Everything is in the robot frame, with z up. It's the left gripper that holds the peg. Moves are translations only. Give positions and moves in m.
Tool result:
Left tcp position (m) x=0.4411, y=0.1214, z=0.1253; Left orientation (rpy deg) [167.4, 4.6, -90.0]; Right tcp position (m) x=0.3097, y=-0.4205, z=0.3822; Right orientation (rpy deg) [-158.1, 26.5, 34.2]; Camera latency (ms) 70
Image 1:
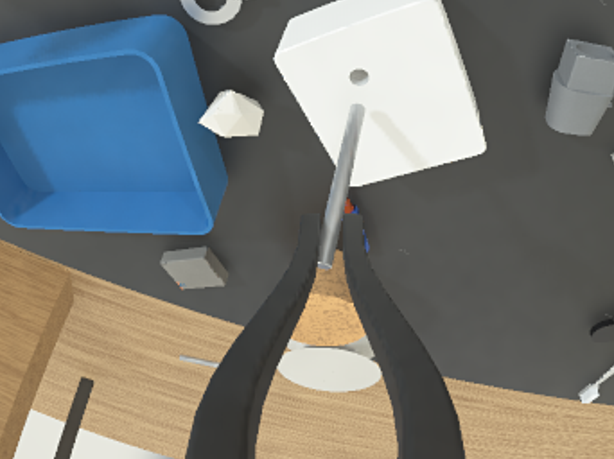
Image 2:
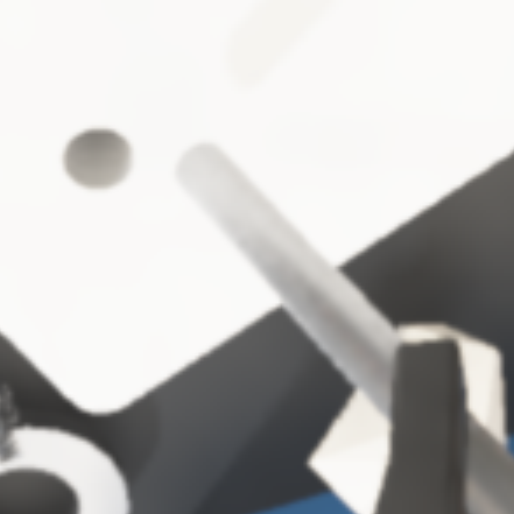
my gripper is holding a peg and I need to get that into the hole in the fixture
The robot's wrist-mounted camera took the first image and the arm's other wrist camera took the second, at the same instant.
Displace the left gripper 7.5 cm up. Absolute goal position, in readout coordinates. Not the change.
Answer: x=0.4411, y=0.1214, z=0.2003
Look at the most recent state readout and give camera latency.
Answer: 70 ms
